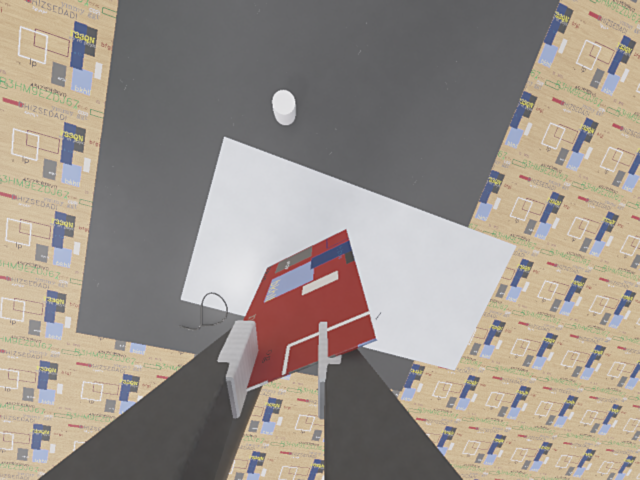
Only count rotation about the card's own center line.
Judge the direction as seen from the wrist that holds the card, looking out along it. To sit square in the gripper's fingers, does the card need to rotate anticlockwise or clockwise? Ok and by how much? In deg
28 deg clockwise
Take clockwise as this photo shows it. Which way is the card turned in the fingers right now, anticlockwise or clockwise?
Anticlockwise
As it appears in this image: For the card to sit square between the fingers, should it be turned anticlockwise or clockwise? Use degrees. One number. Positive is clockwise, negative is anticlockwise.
28
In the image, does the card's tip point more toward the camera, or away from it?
Away
